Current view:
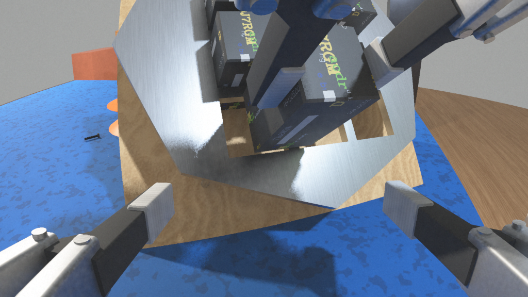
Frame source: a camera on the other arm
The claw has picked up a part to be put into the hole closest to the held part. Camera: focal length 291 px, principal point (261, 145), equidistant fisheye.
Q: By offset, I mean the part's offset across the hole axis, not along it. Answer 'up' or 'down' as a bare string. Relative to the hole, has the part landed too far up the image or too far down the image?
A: up
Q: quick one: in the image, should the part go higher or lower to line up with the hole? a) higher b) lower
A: b
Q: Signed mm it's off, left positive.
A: -11 mm
